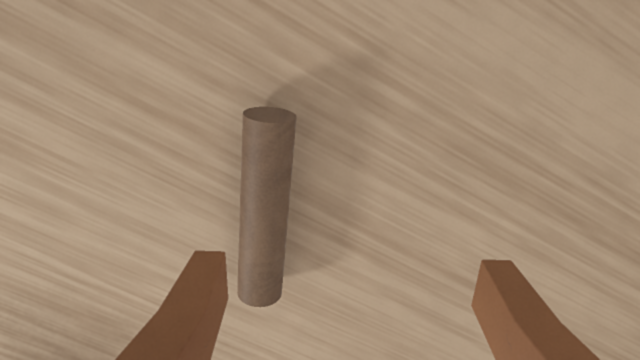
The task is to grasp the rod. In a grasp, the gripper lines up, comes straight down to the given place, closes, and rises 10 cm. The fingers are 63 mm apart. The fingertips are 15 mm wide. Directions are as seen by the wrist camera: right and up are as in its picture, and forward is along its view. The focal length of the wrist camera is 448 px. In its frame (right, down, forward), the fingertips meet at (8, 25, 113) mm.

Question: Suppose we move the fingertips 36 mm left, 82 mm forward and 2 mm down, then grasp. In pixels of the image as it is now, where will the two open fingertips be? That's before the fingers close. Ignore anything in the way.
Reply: (183, 239) and (328, 244)

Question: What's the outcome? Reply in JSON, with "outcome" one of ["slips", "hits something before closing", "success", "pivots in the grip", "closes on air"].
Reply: {"outcome": "closes on air"}

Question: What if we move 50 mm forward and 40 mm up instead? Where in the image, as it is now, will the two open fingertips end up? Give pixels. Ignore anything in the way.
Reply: (256, 135) and (429, 141)

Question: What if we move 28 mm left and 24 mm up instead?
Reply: (115, 179) and (364, 187)

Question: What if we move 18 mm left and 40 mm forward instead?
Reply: (199, 251) and (383, 256)
